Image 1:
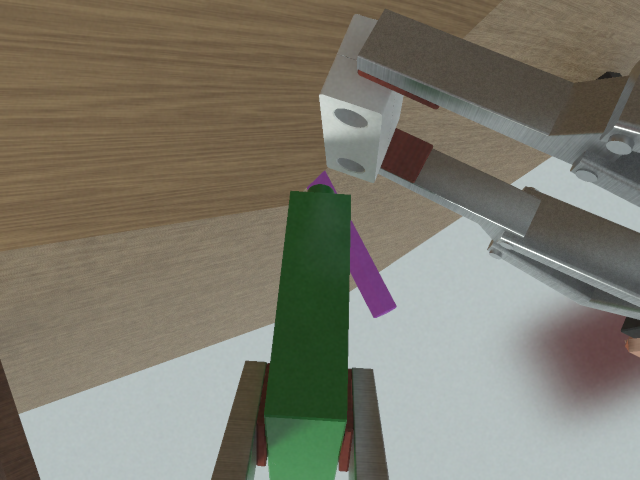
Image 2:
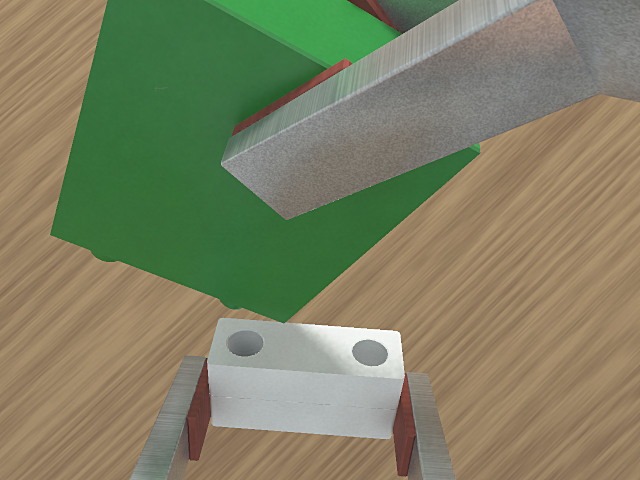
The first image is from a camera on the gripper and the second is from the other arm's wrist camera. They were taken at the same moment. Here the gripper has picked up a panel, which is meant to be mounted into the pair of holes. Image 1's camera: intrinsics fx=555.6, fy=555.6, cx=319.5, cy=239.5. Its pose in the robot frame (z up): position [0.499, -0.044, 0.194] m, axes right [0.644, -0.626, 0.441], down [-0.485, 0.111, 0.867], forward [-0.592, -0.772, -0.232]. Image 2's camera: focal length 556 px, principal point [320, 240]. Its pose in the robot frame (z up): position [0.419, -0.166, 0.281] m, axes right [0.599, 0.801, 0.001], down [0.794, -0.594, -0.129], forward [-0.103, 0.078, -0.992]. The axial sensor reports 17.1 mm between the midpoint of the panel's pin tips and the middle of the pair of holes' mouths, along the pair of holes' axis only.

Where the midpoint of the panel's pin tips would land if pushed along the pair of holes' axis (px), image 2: [178, 322]

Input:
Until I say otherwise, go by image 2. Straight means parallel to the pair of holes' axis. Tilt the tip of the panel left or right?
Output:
Right
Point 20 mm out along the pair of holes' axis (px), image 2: [312, 286]
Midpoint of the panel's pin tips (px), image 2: [172, 271]
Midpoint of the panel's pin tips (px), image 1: [318, 225]
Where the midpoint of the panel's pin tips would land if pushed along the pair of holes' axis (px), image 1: [336, 181]
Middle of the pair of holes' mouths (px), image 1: [350, 144]

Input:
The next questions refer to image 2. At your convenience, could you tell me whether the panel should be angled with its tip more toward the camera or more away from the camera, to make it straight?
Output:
Toward
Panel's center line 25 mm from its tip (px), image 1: [314, 286]
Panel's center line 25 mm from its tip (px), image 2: [206, 218]

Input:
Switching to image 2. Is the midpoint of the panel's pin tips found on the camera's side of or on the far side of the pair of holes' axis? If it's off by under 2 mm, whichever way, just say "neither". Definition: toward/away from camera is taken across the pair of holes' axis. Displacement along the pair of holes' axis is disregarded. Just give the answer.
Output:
Far side

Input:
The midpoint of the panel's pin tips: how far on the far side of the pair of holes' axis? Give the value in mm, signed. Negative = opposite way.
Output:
10.7
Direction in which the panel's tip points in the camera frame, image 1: [0.05, -0.76, 0.64]

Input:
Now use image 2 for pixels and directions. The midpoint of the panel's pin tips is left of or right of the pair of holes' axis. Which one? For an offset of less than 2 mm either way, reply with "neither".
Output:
Left

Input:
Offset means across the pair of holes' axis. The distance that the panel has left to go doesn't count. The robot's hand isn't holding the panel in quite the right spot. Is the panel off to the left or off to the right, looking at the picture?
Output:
It's off to the left.
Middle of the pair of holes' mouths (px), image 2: [307, 346]
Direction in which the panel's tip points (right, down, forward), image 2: [-0.48, 0.48, 0.73]

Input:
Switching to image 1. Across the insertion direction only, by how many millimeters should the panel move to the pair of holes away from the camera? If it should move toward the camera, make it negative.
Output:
-34.5 mm

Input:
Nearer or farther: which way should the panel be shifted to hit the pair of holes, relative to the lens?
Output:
Nearer
